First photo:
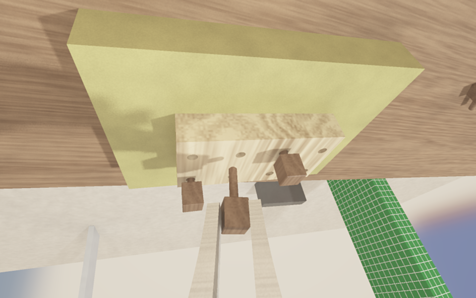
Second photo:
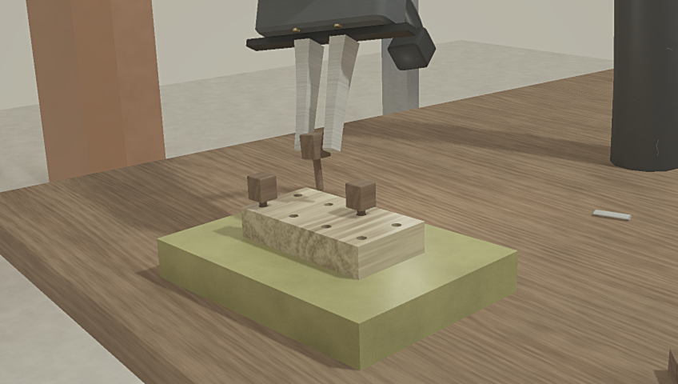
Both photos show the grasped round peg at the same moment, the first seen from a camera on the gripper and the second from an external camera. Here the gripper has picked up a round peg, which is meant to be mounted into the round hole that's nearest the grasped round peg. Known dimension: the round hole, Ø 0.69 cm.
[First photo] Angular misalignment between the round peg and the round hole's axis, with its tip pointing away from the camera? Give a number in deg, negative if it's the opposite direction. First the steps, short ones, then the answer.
If it were straight, the round peg would be seen about 63° from end-on
It's seen about 60° from end-on
Its back end leans 63 - 60 = 3° closer to the camera, so its tip points farther from the camera
So: 3
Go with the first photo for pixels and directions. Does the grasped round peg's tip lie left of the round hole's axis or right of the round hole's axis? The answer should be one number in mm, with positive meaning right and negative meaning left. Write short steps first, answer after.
Tip at [232, 168], round hole at [240, 154]
Gap along the axis ≈ 9.1 mm
Pushed straight in, it lands at [230, 156]
Its miss has a component of 10.2 px left
Scale that way ≈ 1.49 px/mm
Offset = 10.2 / 1.49 = 6.8 mm
So: -6.8
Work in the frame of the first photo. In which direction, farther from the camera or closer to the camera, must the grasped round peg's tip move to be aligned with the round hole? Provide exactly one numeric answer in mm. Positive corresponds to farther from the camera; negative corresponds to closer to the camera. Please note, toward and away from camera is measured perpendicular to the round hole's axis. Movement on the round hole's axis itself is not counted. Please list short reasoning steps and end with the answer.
The first photo: tip at [232, 168], round hole at [240, 154]
The second photo: tip at [320, 190], round hole at [328, 204]
Let g be the gap along the axis, d the offset away from the first photo's camera, and s the offset to the right in the first photo
s ≈ -6.8 mm
In the first photo it looks 7.2 mm out along the axis: 0.87 g + 0.5 d + 0.01 s = 7.2
In the second photo it looks 10.0 mm out along the axis: 0.95 g - 0.27 d - 0.16 s = 10.0
Solving: g = 9.0 mm, d = -1.2 mm
So: 1.2
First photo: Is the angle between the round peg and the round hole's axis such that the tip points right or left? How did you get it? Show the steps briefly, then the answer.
Tip at [232, 168]
30 mm back along its center line: [234, 213]
If it were straight, that would be at [241, 213]
The difference has a component of 6.5 px left
At about 1.74 px/mm, that's 6.5 / 1.74 = 3.7 mm
Its back end leans asin(3.7 / 30) = 7° that way, so its tip points right
So: right
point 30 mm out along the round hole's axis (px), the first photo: [249, 197]
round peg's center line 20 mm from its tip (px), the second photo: [316, 161]
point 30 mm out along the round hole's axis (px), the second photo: [326, 162]
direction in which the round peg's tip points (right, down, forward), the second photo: [0.11, 0.98, 0.18]
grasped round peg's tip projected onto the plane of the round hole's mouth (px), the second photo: [320, 202]
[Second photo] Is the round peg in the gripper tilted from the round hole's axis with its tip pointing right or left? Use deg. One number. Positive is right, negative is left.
4
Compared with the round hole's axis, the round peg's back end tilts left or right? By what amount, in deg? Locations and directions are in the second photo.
4 degrees left
